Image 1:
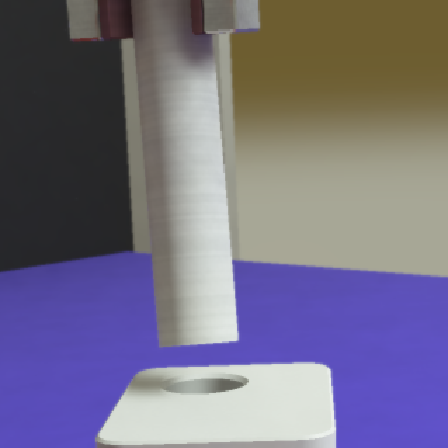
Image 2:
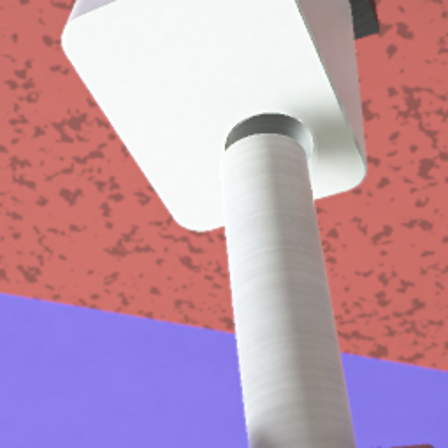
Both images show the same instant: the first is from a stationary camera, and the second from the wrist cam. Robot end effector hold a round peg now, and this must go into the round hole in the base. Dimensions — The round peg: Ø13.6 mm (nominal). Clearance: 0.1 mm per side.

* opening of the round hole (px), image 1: [204, 383]
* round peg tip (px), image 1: [198, 343]
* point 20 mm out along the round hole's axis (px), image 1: [198, 270]
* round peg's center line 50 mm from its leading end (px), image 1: [174, 55]
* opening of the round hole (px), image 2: [271, 149]
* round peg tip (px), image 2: [263, 163]
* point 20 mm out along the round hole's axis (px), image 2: [269, 233]
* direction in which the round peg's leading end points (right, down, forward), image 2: [-0.16, -0.89, 0.43]
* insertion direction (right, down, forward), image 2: [-0.06, -0.81, 0.58]
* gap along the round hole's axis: 0.78 cm
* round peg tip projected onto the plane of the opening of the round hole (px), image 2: [264, 132]
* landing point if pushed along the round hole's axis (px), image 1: [201, 388]
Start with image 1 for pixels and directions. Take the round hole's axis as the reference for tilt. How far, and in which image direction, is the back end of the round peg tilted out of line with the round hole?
2° to the left
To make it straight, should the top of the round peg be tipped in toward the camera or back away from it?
It should be tipped 11 degrees in toward the camera.
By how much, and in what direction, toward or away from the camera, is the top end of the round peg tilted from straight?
11° away from the camera
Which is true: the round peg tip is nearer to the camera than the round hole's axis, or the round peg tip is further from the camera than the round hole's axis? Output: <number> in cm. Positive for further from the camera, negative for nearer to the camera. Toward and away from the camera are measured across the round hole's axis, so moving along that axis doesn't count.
-0.37
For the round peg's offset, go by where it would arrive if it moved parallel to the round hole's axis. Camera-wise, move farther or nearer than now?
Farther
